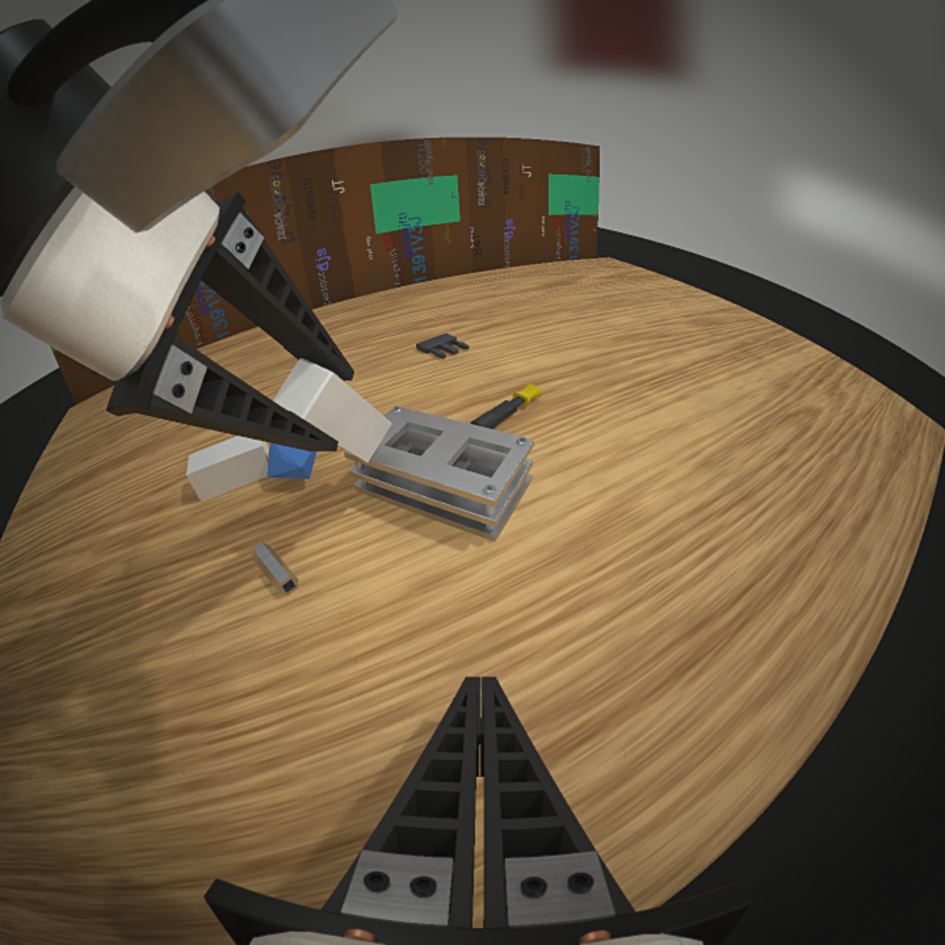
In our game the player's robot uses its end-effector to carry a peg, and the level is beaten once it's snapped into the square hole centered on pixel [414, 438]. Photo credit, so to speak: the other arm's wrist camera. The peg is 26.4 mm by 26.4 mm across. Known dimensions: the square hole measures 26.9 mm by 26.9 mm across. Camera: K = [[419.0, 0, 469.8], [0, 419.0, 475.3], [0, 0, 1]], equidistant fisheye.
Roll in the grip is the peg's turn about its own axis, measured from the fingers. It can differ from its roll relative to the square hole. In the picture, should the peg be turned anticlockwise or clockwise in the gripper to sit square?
anticlockwise

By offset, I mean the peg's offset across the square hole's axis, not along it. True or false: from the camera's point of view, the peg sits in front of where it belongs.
True

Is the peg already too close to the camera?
Yes

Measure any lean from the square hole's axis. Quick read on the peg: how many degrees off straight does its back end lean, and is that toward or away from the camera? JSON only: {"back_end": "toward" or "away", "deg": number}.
{"back_end": "toward", "deg": 27.1}

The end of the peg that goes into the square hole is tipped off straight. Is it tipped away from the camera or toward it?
away

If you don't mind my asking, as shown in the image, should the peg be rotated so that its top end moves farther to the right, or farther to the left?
Its top end should move 21.9° farther to the right.

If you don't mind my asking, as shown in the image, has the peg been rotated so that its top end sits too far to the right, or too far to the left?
Its top end sits 21.9° too far to the left.

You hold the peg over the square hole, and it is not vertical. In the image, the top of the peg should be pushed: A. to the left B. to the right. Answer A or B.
B

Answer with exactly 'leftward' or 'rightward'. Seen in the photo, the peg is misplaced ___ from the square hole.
leftward

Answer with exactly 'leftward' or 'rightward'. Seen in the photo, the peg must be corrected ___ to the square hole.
rightward

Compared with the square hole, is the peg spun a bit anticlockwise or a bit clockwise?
clockwise

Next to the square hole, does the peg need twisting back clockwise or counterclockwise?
counterclockwise
